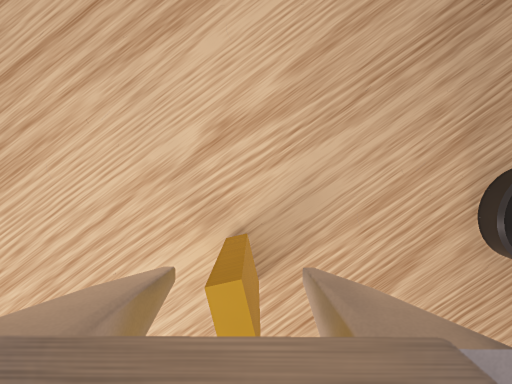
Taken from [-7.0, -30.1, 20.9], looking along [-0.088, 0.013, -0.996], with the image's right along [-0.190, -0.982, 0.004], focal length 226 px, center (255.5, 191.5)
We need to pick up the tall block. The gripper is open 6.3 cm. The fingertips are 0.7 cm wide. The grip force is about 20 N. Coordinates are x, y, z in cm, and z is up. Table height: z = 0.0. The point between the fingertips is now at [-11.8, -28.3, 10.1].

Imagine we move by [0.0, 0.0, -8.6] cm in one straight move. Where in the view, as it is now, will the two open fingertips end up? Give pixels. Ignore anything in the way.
[209, 229] and [282, 230]

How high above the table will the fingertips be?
1.5 cm

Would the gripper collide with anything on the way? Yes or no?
Yes
